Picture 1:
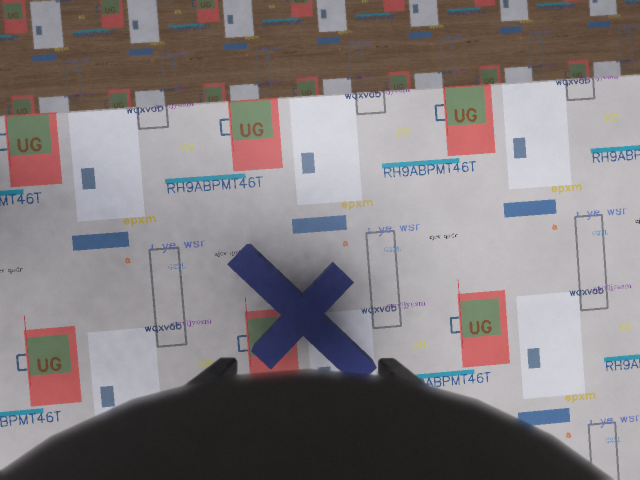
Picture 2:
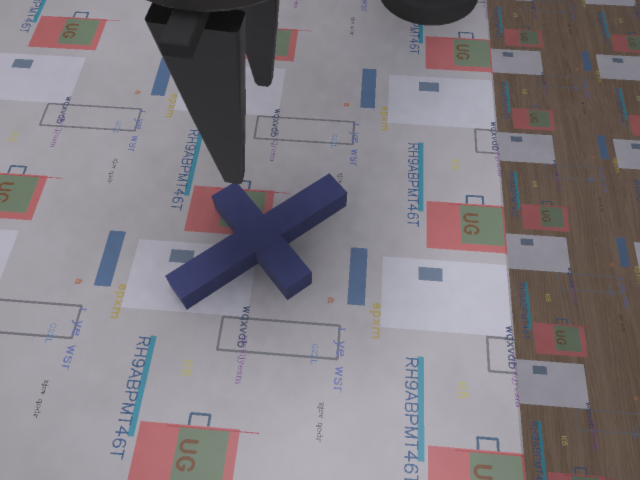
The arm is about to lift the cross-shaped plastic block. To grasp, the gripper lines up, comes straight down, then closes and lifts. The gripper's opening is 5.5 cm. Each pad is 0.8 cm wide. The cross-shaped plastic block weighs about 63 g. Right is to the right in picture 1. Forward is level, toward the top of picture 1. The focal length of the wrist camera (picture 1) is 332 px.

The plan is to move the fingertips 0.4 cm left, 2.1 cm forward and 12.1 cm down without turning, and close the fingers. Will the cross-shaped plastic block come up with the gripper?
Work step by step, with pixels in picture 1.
Open fingertips: (267, 276) and (340, 277)
Their height above the table: 0.9 cm
Way in: a finger hits the cross-shaped plastic block at (265, 273).
Answer: No

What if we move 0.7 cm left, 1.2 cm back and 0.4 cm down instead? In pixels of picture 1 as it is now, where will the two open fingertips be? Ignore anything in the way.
(223, 393) and (359, 393)

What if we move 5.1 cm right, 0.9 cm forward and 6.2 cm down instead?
(349, 308) and (443, 309)

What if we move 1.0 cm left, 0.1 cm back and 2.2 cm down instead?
(226, 350) and (347, 351)

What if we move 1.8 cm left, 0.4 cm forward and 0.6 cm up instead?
(185, 365) and (334, 365)

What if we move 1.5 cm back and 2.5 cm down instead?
(249, 378) and (366, 378)

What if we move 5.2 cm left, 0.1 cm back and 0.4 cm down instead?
(107, 367) and (246, 368)

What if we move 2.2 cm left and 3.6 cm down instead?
(208, 339) and (319, 339)

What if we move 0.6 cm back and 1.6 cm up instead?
(226, 405) and (387, 405)
